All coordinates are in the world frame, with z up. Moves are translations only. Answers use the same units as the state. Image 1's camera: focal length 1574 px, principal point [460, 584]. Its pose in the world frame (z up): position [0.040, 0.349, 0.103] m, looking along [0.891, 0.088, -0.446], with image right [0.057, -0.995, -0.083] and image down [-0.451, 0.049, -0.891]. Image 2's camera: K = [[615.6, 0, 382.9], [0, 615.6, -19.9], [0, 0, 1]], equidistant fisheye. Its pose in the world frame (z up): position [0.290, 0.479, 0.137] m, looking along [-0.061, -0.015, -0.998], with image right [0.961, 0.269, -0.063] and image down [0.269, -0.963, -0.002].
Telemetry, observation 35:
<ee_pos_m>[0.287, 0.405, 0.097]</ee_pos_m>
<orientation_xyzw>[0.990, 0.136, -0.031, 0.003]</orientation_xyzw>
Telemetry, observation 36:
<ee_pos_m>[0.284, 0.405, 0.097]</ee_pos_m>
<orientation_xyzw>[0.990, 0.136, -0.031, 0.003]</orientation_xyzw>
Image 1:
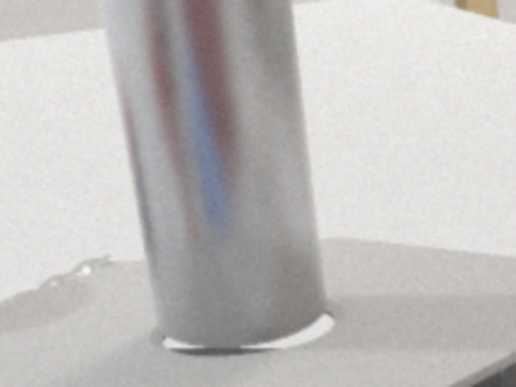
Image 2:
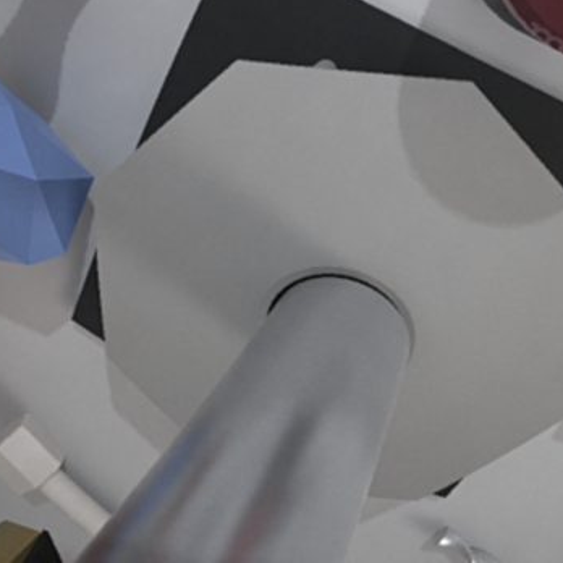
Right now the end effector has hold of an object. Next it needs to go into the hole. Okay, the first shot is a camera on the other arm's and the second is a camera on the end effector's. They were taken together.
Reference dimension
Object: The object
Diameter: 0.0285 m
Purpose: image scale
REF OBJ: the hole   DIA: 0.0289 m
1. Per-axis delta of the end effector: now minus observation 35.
[-0.003, 0.000, 0.000]
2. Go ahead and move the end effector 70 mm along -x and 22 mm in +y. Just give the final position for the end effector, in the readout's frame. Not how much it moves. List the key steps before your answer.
Now at [0.284, 0.405, 0.097]
Move by [-0.070, 0.022, 0.000]
x: 0.284 - 0.070 = 0.214
y: 0.405 + 0.022 = 0.427
z: 0.097 + 0.000 = 0.097
Final answer: [0.214, 0.427, 0.097]
